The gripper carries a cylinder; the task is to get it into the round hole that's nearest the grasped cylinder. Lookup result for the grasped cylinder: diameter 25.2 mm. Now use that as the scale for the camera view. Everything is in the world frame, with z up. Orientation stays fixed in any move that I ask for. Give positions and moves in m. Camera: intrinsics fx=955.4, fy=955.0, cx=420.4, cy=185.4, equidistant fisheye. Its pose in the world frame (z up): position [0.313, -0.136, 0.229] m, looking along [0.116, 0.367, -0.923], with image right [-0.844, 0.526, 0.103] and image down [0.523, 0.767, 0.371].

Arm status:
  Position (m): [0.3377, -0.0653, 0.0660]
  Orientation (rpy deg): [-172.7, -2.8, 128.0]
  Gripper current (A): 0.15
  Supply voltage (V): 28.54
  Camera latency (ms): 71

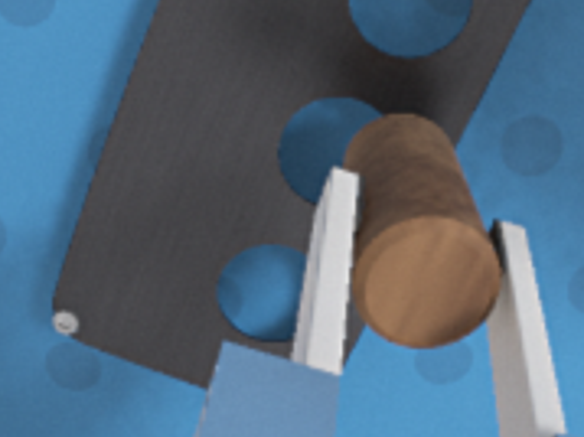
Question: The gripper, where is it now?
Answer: [0.3377, -0.0653, 0.0660]
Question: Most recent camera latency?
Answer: 71 ms
